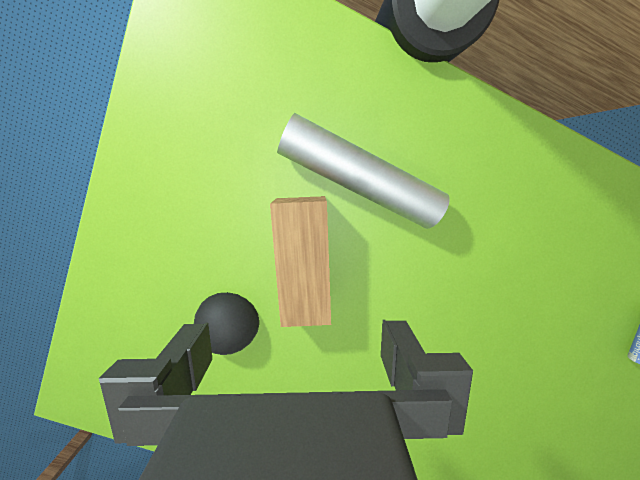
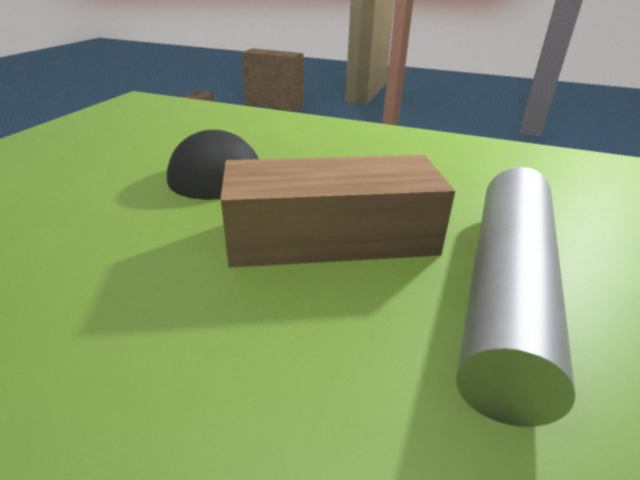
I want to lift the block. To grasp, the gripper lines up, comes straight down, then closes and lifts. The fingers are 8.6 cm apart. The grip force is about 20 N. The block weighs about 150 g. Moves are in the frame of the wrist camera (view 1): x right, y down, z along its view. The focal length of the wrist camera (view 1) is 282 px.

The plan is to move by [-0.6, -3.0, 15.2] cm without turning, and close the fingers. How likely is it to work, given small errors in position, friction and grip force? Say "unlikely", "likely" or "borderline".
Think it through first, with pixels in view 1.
Open fingertips: [261, 259] and [343, 258]
Their height above the table: 1.0 cm
Way in: clear.
The fingers overlap it by 3.2 cm from their tips.
Width at the pads: 5.0 cm
Once gripped, the pads press on it head-on.
Weight: about 150 g
Center of mass: [303, 260], 0.2 cm horizontally from the middle of where it's gripped
The pads can hold that.
Answer: likely

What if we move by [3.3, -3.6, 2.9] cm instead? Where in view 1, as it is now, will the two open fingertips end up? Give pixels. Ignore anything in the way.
[284, 264] and [425, 262]

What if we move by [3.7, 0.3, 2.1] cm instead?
[288, 333] and [436, 330]

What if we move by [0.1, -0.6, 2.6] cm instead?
[229, 315] and [372, 313]
